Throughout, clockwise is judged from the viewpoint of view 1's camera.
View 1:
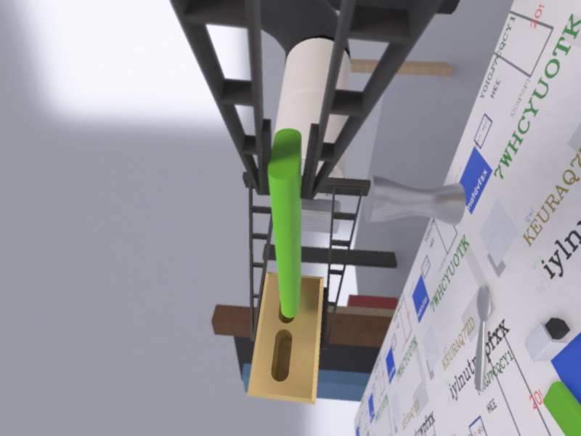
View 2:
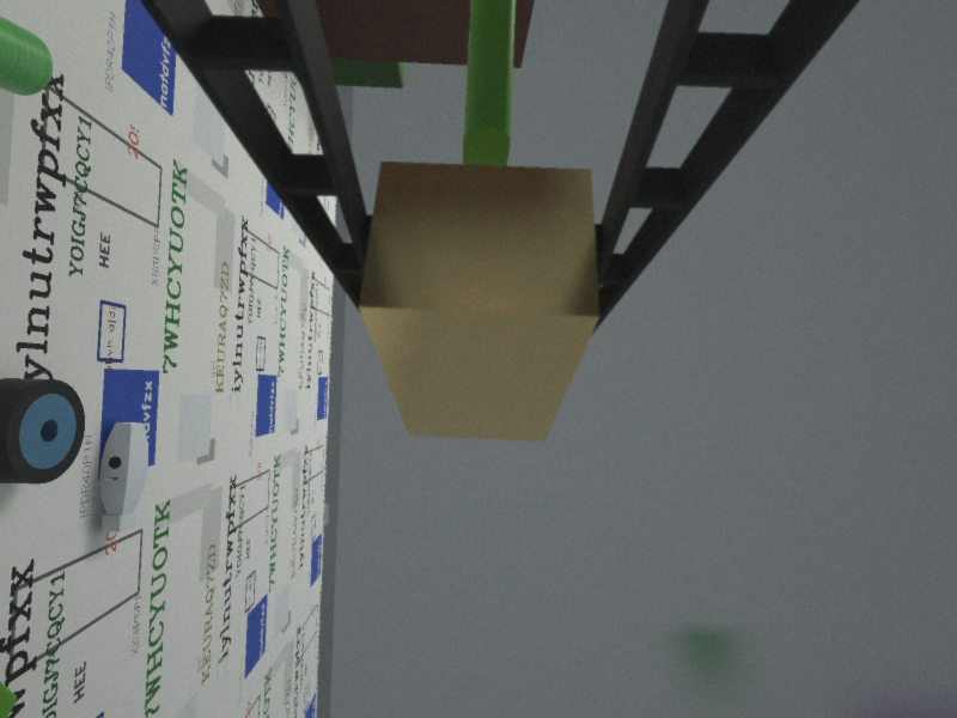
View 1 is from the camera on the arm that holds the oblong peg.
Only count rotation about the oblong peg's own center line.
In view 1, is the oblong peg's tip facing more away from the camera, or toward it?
Away
